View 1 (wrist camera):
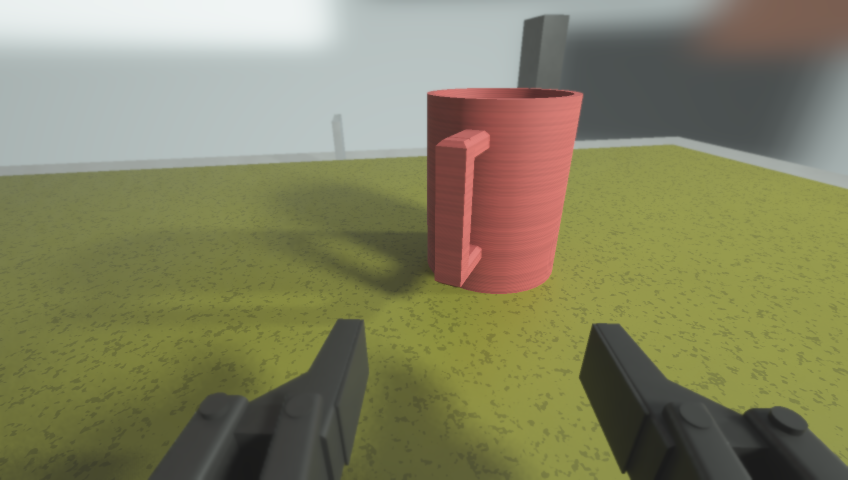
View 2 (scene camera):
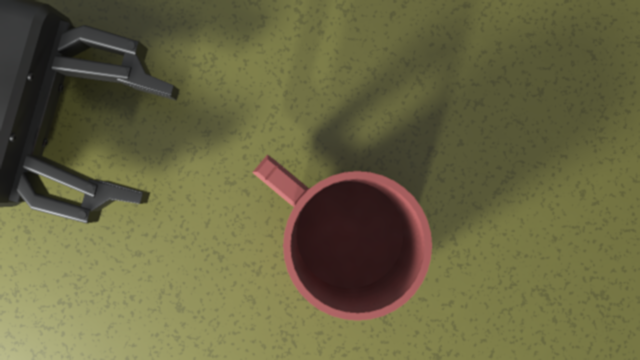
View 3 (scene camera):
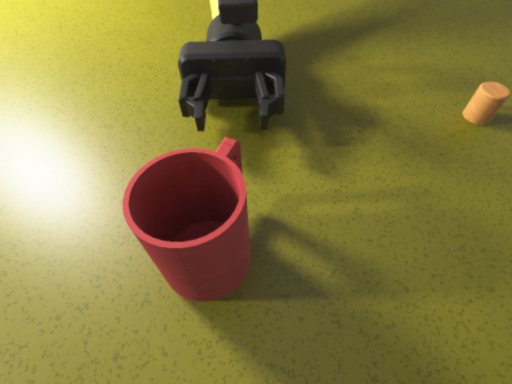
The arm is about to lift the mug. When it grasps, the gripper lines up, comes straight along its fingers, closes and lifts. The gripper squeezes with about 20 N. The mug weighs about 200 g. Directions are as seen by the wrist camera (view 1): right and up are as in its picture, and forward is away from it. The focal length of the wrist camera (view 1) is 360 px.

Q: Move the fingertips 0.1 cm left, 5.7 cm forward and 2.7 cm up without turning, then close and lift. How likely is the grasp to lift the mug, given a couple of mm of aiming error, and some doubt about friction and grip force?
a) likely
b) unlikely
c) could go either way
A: c

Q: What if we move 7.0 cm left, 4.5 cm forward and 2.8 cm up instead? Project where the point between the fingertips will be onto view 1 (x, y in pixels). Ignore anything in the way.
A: [273, 239]

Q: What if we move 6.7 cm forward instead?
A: [453, 302]
